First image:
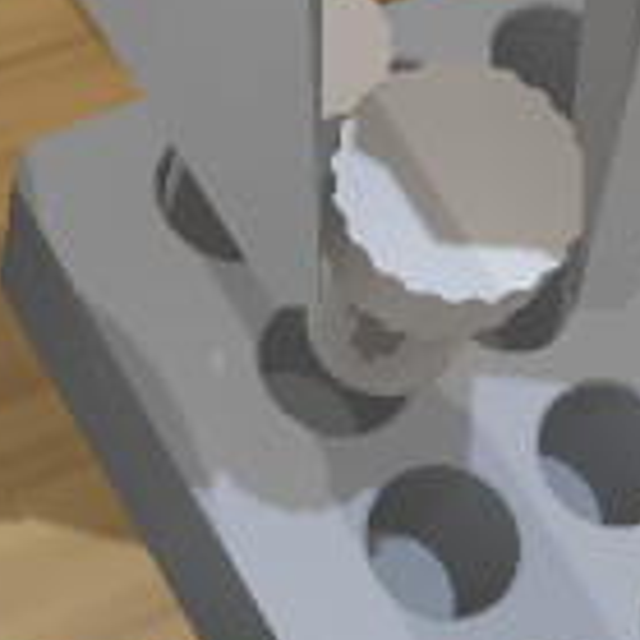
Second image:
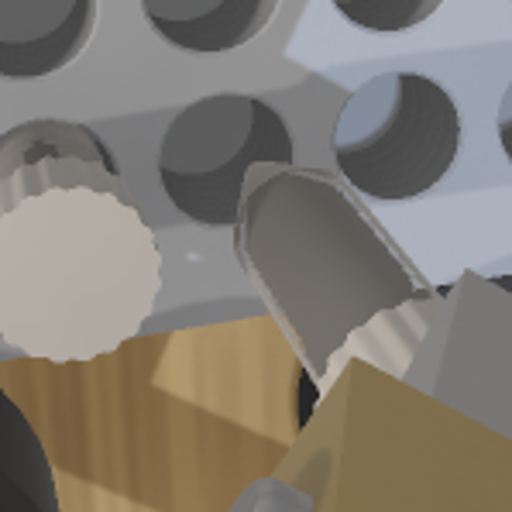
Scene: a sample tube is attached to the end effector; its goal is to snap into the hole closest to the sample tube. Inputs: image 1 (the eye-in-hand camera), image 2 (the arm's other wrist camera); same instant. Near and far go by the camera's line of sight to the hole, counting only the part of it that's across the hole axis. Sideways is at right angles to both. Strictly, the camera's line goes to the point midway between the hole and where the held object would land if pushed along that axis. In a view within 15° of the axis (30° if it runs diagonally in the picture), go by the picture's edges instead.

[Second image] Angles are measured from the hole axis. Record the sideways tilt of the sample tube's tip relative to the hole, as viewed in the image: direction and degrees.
Left, 6°

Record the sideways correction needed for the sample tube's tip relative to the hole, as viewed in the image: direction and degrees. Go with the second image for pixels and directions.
Right, 6°

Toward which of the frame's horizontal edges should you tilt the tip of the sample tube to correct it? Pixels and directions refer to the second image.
Toward the bottom edge

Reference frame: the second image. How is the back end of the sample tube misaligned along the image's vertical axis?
Tilted down

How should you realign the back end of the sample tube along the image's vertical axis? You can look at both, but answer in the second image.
Tilt it up

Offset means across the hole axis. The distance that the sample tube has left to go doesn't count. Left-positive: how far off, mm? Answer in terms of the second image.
-2.1 mm

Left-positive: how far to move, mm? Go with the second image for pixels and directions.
2.1 mm
